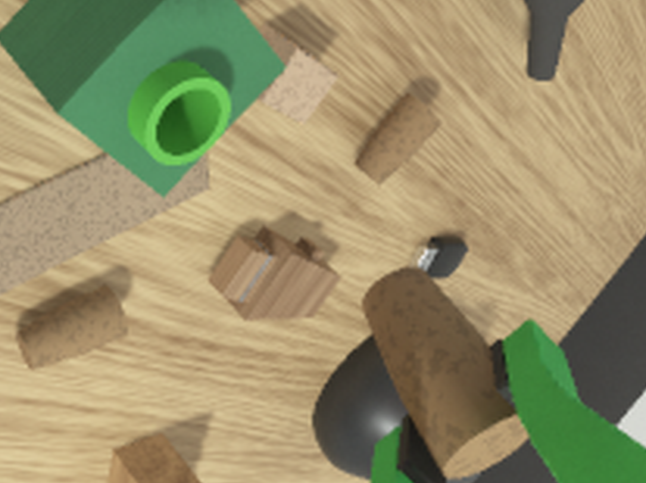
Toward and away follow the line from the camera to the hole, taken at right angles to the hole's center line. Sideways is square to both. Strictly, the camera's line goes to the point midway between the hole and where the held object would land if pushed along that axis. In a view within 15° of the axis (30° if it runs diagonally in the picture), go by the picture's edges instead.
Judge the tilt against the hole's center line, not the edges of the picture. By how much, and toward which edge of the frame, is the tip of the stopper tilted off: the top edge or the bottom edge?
14° toward the top edge
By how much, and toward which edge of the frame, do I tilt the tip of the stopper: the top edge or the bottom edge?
14° toward the bottom edge
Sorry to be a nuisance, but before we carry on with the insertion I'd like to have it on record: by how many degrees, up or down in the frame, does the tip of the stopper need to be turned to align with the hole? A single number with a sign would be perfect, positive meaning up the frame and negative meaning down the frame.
-14°
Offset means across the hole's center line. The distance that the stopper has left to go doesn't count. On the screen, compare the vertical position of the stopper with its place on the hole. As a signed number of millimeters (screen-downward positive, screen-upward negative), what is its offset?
-3 mm
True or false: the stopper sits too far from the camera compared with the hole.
False
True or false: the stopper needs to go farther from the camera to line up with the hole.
True
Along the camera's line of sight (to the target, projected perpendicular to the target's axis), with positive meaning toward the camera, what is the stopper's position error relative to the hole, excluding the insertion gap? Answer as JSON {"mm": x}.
{"mm": 4}
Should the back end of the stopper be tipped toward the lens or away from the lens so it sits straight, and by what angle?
Away from the lens, 3°
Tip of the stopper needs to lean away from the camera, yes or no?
No
